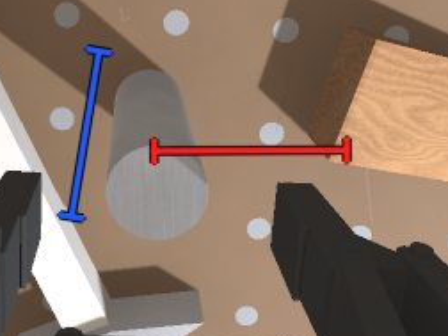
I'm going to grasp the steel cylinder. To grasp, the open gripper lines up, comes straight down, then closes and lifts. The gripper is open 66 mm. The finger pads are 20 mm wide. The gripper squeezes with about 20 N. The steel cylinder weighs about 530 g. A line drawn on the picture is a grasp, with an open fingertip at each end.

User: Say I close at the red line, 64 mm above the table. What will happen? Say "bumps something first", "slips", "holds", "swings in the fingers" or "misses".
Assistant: bumps something first
